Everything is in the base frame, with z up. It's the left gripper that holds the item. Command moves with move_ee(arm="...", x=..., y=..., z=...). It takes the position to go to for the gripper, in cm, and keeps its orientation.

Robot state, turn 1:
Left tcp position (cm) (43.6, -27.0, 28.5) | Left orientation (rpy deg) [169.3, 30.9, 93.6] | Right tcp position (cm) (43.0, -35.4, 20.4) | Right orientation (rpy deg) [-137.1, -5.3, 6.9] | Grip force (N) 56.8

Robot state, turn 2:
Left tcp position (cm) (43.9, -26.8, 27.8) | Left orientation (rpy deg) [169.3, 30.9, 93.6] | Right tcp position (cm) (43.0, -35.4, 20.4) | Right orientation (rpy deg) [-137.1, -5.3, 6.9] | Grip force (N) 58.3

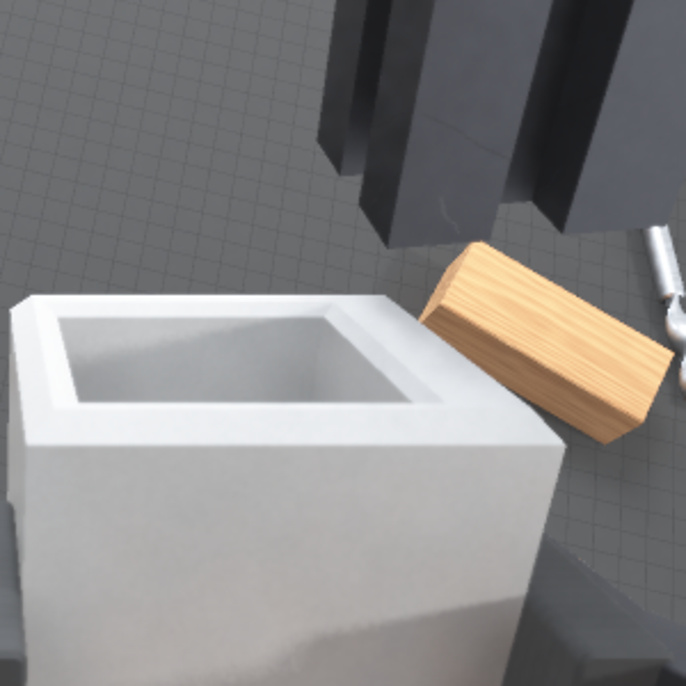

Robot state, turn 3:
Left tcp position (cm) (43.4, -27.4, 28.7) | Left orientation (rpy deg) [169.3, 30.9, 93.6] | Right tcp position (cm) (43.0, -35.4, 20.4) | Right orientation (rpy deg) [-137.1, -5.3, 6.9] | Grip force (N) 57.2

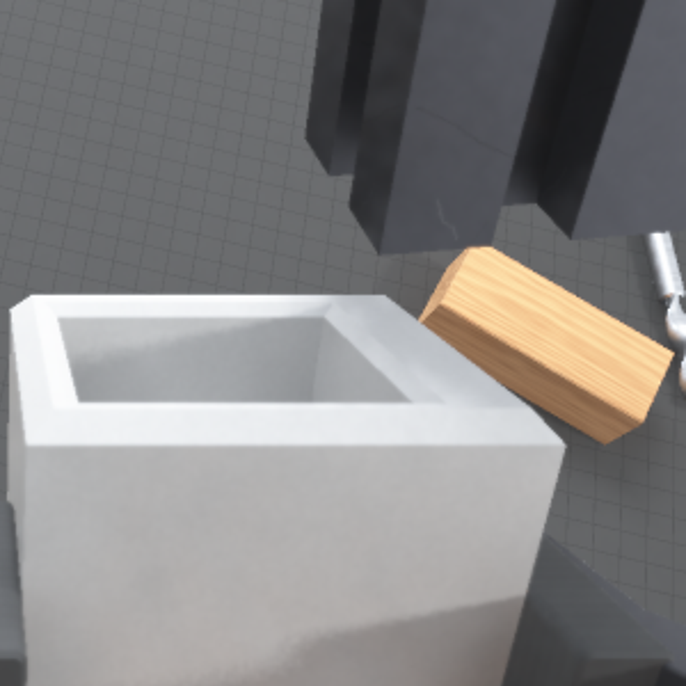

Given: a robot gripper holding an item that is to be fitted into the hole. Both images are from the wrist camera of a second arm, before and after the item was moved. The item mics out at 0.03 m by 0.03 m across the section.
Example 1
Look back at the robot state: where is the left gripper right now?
(43.4, -27.4, 28.7)
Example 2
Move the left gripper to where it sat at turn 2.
move_ee(arm="left", x=43.9, y=-26.8, z=27.8)
